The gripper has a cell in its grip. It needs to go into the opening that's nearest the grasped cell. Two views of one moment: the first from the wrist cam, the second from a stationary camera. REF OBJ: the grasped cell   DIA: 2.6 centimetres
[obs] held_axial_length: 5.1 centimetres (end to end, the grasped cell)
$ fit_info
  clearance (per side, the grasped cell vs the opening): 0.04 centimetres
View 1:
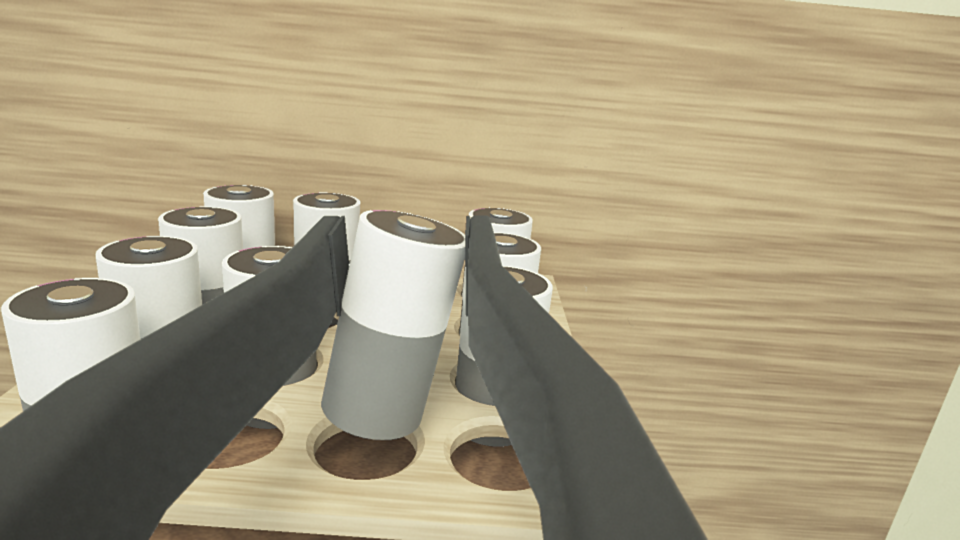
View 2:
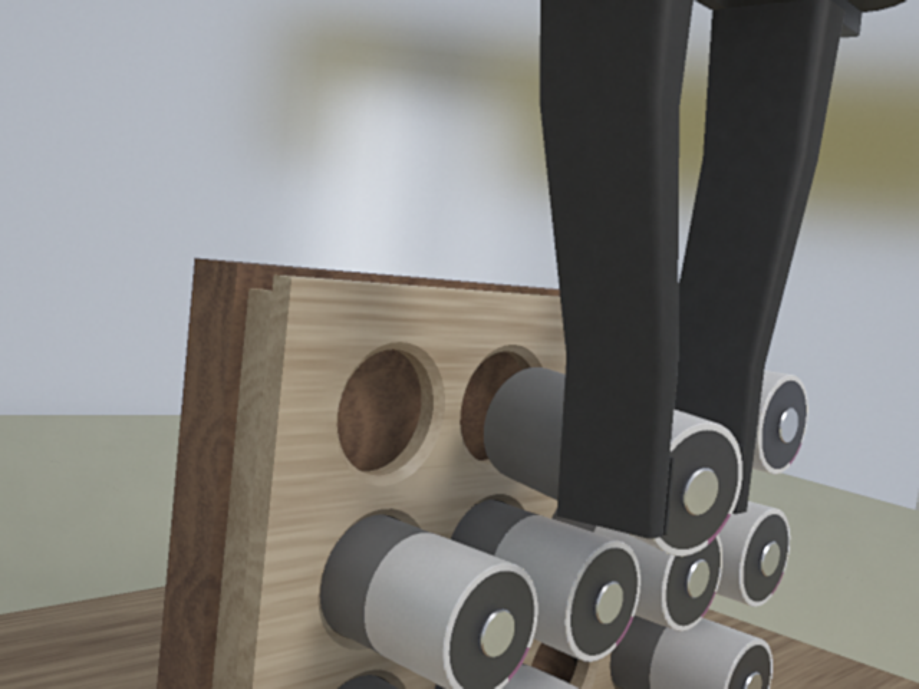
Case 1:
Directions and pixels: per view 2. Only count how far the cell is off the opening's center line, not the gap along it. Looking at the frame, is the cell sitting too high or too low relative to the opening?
Too low
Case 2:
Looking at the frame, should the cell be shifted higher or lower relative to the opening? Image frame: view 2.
Higher
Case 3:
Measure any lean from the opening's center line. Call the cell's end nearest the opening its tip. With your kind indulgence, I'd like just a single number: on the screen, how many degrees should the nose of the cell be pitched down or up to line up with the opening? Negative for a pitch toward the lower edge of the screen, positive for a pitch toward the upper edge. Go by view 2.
-5°
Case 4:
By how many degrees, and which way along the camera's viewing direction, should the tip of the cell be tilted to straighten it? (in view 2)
9° toward the camera
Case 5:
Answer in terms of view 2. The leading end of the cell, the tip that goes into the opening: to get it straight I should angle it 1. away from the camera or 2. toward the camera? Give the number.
2
